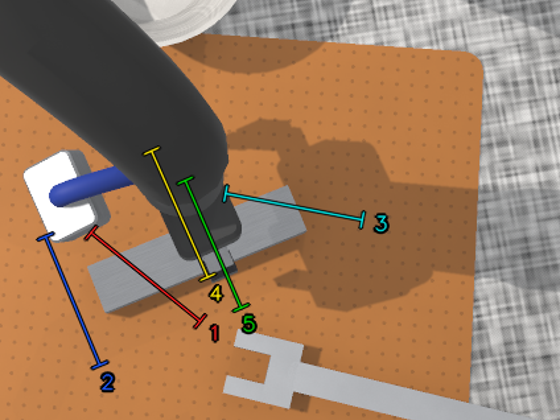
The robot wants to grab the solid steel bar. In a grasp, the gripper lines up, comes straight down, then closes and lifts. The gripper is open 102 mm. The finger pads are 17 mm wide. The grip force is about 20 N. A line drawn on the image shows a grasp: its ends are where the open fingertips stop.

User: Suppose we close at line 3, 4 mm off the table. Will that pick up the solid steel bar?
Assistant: No
